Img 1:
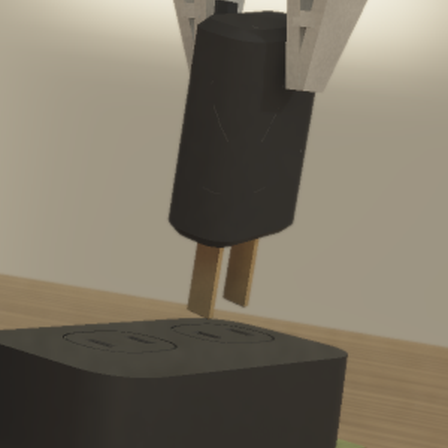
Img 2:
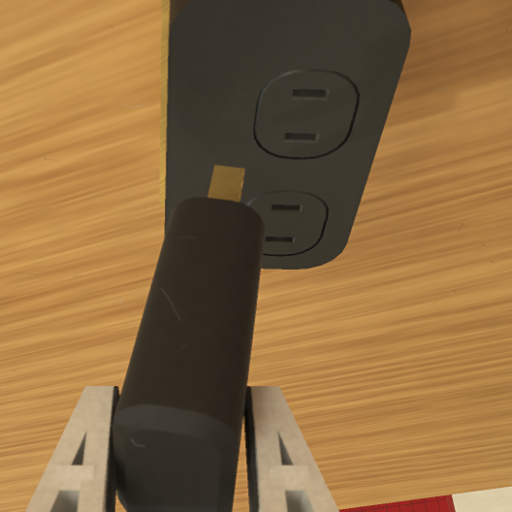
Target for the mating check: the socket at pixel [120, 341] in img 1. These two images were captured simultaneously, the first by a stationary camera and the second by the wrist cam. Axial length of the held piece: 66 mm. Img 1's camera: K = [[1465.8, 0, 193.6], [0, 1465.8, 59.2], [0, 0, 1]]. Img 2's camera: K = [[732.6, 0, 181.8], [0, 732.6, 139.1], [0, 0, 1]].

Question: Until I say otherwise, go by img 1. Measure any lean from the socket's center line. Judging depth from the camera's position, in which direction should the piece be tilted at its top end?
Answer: Away from the camera's position
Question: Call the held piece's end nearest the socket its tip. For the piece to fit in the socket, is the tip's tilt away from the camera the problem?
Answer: Yes
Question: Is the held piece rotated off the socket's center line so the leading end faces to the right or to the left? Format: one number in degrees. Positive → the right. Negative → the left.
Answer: -1
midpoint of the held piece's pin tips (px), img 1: [217, 308]
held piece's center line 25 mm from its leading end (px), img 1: [234, 202]
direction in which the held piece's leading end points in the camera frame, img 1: [-0.15, 0.97, 0.22]
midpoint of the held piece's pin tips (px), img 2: [228, 191]
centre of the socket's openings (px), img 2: [305, 116]
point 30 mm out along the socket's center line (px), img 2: [322, 230]
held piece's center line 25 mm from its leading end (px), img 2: [211, 276]
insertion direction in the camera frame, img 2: [0.01, -0.71, 0.70]
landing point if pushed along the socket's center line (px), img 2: [226, 157]
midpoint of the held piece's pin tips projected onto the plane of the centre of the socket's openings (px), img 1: [211, 353]
